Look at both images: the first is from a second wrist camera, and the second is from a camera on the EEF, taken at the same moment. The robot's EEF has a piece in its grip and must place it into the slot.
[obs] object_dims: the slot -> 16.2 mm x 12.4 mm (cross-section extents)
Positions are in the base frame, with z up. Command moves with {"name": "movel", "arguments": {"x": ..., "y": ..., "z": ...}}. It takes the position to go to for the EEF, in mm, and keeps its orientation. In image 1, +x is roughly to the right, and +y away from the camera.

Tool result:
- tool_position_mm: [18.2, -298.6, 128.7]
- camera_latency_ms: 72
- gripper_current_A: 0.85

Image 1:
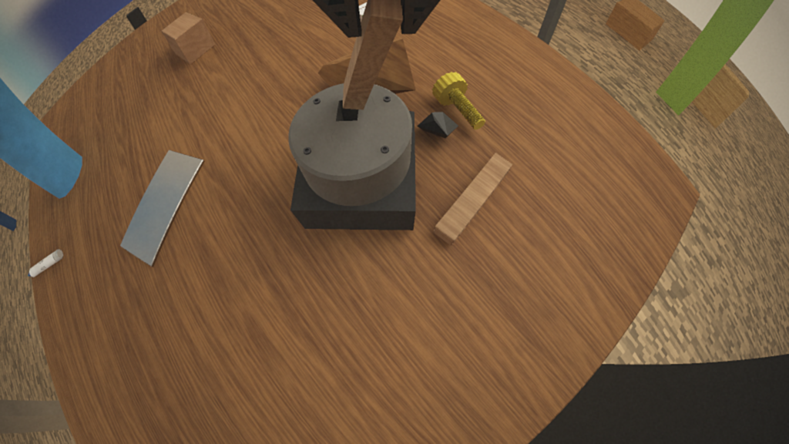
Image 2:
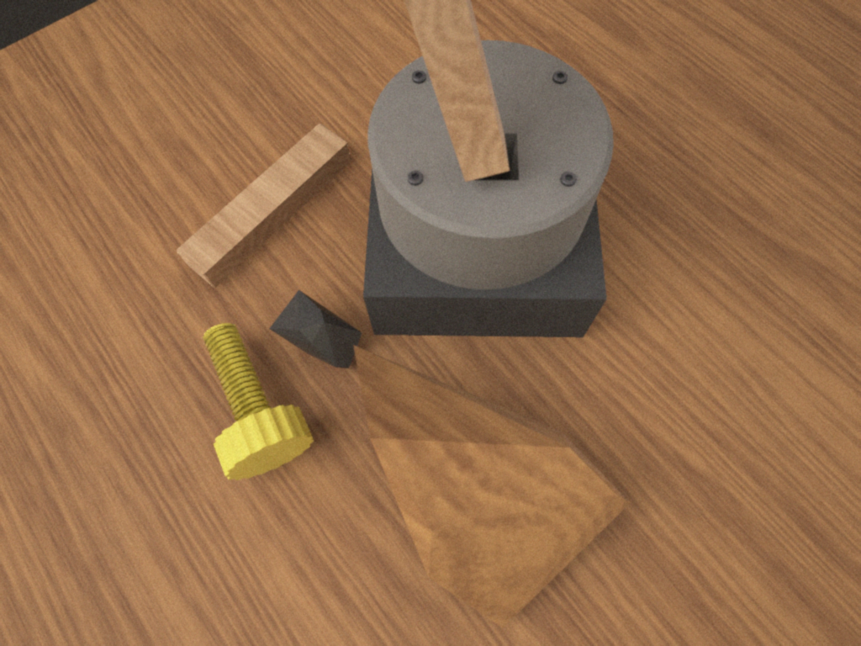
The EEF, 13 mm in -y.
{"name": "movel", "arguments": {"x": 18.2, "y": -311.6, "z": 128.7}}
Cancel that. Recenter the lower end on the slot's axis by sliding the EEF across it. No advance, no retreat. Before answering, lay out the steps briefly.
Now at [18.2, -298.6, 128.7]
Move by [-3.7, -4.7, 0.0]
x: 18.2 - 3.7 = 14.5
y: -298.6 - 4.7 = -303.3
z: 128.7 + 0.0 = 128.7
So: {"name": "movel", "arguments": {"x": 14.5, "y": -303.3, "z": 128.7}}
